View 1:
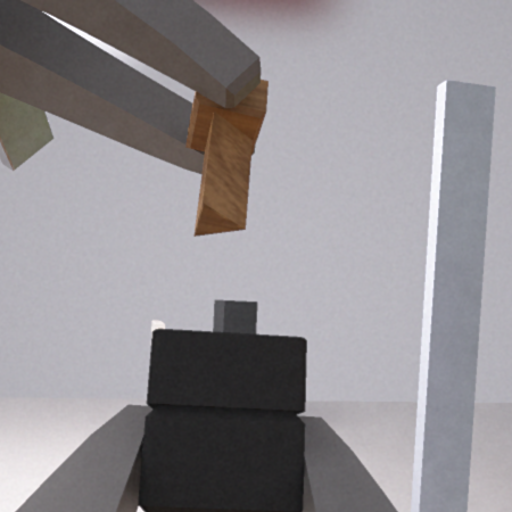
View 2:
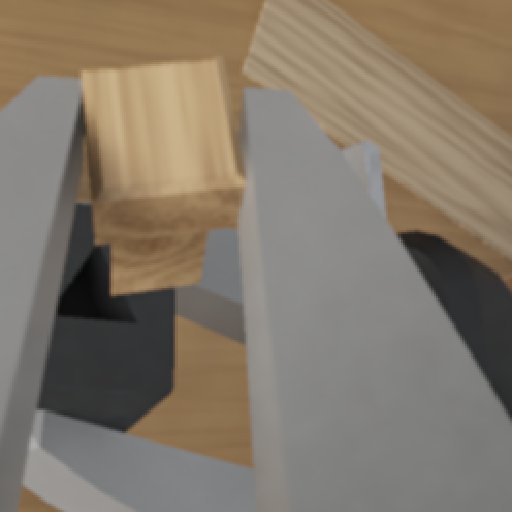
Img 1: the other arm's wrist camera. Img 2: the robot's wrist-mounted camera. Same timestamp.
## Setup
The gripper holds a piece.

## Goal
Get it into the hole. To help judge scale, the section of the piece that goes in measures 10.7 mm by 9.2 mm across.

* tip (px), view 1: (213, 224)
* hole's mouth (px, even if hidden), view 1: (228, 345)
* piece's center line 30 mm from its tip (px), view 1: (226, 111)
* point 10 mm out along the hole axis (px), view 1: (230, 292)
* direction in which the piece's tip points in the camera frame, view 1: [-0.06, 0.89, -0.46]
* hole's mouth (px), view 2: (94, 292)
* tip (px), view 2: (153, 265)
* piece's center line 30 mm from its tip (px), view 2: (160, 143)
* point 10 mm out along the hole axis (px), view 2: (113, 267)
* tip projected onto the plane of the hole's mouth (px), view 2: (106, 322)
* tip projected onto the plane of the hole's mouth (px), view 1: (206, 342)

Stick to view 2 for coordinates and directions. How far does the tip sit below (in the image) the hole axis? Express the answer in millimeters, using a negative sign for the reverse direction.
+4

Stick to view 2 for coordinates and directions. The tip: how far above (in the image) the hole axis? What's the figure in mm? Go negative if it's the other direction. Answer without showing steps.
-4

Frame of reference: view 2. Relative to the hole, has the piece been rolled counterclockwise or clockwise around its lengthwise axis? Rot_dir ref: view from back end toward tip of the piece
counterclockwise

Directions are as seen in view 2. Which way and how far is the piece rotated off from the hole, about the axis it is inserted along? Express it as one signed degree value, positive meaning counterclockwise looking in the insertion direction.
+8°

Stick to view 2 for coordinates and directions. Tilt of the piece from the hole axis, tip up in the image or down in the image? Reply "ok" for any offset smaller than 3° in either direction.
ok

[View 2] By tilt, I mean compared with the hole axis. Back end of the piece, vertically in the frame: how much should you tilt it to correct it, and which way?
2°, down

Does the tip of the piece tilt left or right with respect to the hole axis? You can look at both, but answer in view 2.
right

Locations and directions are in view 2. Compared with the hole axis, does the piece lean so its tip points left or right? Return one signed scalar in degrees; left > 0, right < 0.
-15

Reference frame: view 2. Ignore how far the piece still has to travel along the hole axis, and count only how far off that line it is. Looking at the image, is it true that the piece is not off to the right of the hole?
No

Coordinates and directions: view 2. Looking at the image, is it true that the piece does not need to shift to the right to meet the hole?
Yes
